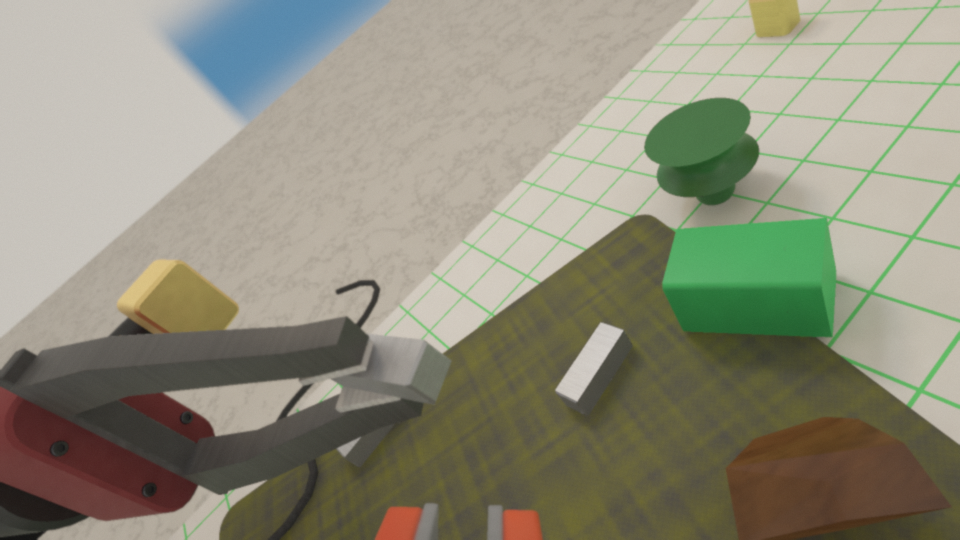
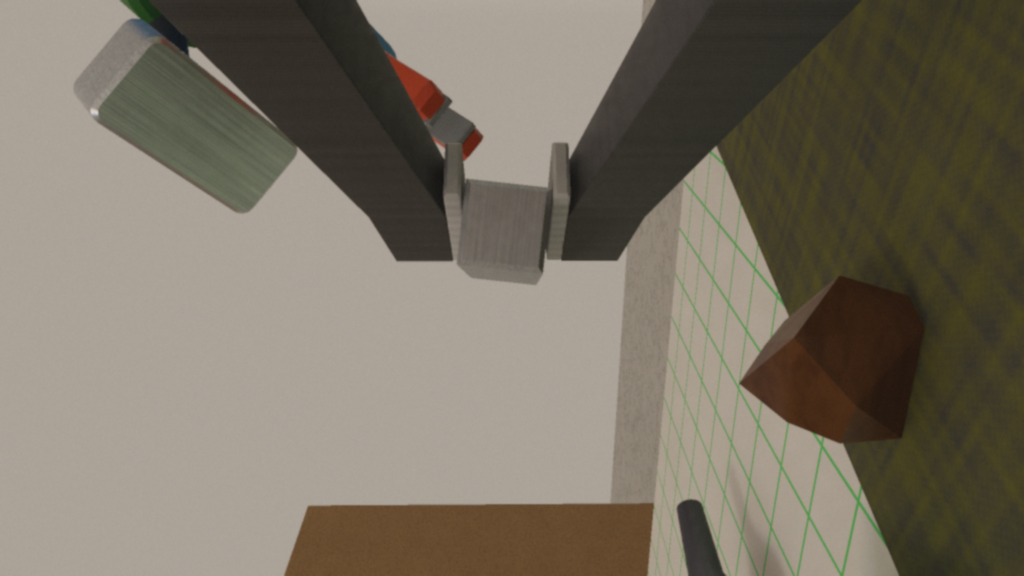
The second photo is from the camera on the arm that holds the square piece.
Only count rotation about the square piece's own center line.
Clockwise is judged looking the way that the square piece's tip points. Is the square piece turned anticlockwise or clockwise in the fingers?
clockwise
